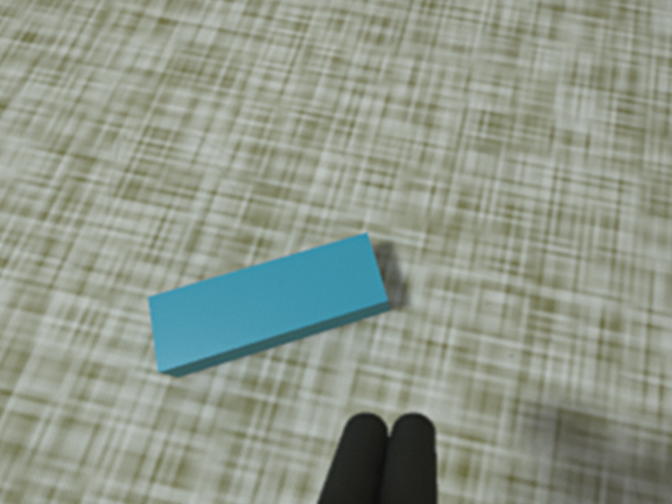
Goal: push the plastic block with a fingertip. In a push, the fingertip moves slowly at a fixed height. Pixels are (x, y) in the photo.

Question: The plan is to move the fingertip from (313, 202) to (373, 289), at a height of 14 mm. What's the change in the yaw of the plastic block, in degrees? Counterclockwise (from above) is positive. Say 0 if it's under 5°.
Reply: -33
